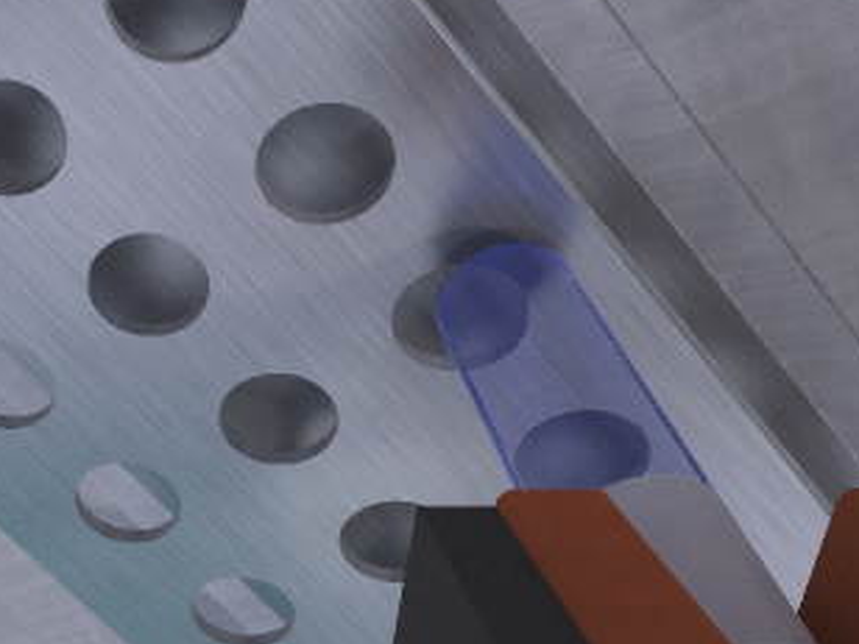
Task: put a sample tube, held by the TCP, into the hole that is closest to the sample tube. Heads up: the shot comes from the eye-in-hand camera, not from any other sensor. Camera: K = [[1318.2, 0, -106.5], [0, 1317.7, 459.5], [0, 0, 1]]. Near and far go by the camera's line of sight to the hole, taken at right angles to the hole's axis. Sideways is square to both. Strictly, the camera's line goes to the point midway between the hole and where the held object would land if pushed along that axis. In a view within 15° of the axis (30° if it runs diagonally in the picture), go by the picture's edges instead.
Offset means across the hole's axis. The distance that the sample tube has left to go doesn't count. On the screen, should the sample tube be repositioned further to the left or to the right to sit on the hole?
It should be repositioned further to the left.
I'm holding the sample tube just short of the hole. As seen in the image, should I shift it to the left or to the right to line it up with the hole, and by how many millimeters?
To the left, 4.9 mm
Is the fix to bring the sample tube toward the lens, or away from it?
Away from the lens, 6.1 mm.
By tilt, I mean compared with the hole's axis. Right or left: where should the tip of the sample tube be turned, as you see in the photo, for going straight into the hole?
right
